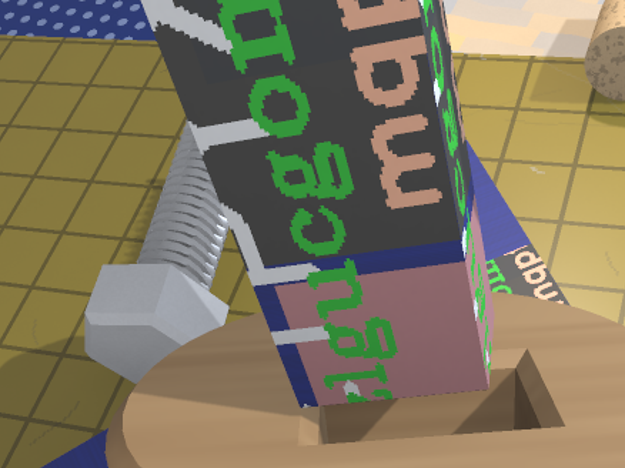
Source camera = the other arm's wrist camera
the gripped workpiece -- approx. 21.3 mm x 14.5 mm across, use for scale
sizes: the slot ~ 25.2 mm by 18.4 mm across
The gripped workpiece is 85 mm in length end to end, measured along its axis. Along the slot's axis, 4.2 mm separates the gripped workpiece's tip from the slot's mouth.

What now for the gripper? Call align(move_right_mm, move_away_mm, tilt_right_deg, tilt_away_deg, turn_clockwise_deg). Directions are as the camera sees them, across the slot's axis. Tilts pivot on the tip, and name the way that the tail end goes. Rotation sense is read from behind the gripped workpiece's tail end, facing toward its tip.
align(2.6, 0.3, 10, 11, -12)
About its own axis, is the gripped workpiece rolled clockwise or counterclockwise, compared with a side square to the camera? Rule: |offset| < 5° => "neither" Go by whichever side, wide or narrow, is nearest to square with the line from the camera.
Clockwise
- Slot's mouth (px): (424, 391)
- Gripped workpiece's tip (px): (400, 361)
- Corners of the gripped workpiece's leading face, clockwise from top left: (324, 335), (494, 315), (488, 390), (300, 409)
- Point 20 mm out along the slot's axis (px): (417, 218)
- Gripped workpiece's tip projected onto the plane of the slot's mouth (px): (402, 394)
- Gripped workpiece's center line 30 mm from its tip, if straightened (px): (383, 67)
